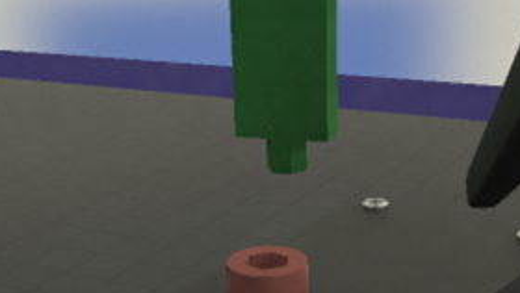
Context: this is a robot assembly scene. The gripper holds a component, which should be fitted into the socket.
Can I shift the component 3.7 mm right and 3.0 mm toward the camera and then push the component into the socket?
No. That move goes the wrong way. Turn the component 19° clockwise, as seen from its back end. Shift the component 3.7 mm left and 3.0 mm toward the camera. Then slide it straight in.

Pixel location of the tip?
(287, 169)

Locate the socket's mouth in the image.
(267, 260)

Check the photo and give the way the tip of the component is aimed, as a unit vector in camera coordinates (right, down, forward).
[0.05, 0.92, 0.38]

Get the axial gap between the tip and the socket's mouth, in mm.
15.0 mm

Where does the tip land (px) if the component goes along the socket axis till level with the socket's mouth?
(288, 253)
